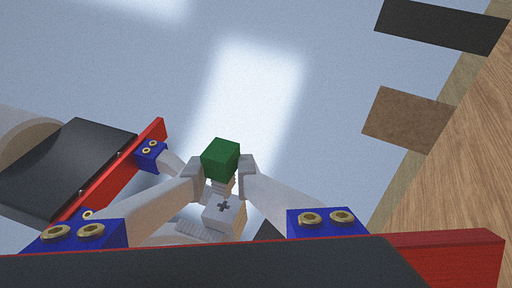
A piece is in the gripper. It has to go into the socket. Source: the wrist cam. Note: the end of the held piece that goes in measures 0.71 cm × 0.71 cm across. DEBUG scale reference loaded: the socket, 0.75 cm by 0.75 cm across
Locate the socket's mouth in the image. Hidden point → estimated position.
(223, 206)
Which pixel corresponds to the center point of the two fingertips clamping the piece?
(222, 166)
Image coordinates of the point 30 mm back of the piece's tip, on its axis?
(221, 157)
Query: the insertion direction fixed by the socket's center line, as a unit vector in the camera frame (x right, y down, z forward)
[0.05, 0.75, 0.66]
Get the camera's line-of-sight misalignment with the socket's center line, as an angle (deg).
37°
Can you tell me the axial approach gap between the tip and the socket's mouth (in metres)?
0.0077 m
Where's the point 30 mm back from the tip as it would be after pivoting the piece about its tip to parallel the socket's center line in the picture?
(217, 157)
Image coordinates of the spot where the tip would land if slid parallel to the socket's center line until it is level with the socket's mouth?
(227, 206)
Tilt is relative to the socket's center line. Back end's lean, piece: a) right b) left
a
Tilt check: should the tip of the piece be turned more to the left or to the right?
right
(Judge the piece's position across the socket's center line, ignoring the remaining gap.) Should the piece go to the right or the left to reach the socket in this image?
The left
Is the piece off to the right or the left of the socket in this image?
The right
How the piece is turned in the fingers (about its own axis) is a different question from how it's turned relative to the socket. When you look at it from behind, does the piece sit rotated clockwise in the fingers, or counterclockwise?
clockwise
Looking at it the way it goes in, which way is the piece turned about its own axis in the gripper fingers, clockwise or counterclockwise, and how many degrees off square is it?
26° clockwise
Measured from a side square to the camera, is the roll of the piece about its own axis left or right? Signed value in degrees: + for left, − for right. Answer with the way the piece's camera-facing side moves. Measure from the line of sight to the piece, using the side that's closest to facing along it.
32
